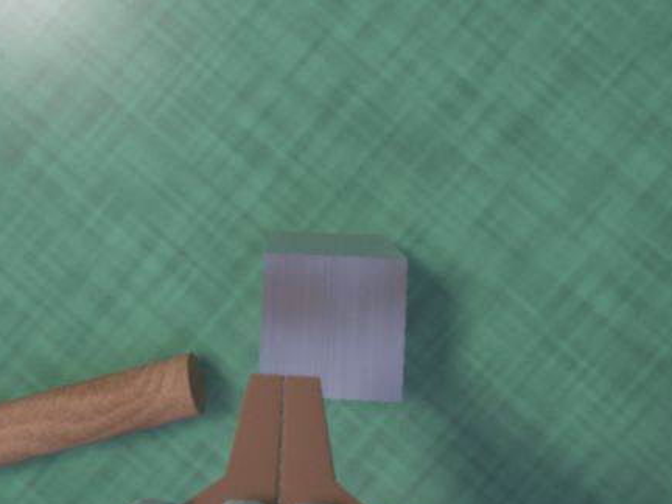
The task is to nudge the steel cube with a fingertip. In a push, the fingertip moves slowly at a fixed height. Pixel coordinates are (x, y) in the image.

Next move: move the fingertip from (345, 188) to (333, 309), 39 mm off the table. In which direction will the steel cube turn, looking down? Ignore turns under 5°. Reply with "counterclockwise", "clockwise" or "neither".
neither
